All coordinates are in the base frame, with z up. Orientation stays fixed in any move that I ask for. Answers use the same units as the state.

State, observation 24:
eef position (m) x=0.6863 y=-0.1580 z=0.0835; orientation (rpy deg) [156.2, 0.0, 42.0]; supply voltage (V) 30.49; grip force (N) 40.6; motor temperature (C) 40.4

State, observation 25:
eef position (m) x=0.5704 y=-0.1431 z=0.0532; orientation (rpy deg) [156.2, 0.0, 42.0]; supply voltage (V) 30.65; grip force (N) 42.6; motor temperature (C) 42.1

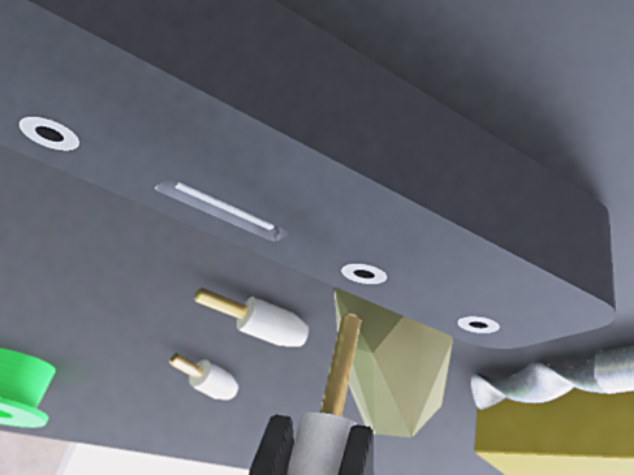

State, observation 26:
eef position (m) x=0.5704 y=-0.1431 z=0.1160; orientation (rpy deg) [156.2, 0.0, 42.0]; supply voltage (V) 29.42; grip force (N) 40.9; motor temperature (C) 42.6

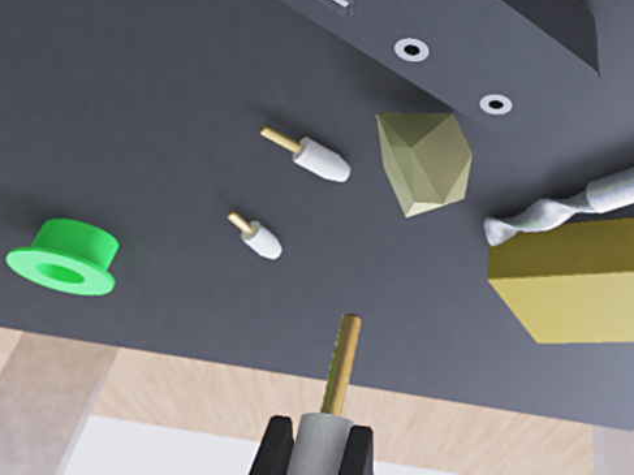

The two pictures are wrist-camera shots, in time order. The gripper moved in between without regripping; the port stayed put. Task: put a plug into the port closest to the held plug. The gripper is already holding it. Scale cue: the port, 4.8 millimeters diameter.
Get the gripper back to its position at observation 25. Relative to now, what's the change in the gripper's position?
x=0.0000 y=0.0000 z=-0.0628

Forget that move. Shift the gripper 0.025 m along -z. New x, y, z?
x=0.5704 y=-0.1431 z=0.0910

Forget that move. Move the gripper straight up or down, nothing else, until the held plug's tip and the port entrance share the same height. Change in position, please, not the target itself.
x=0.0000 y=0.0000 z=-0.0712
